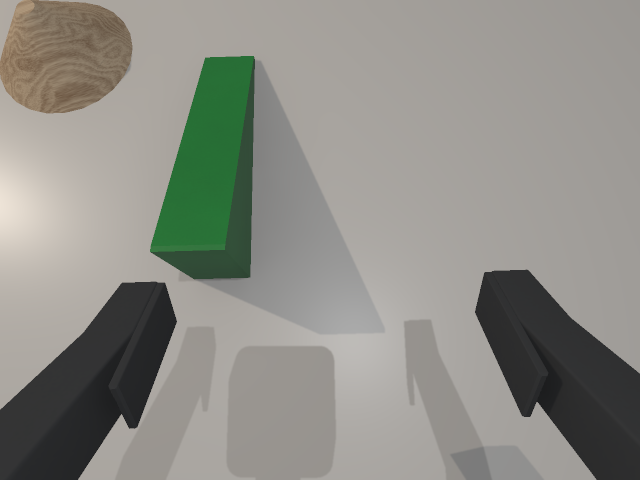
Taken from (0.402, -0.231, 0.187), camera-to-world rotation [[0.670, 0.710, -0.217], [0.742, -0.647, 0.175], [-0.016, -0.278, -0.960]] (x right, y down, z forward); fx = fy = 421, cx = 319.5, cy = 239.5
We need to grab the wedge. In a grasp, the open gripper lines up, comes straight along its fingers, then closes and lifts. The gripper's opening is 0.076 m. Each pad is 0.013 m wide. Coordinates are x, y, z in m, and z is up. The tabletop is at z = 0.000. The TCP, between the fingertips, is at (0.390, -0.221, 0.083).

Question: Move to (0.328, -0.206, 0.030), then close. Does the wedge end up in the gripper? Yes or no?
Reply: Yes
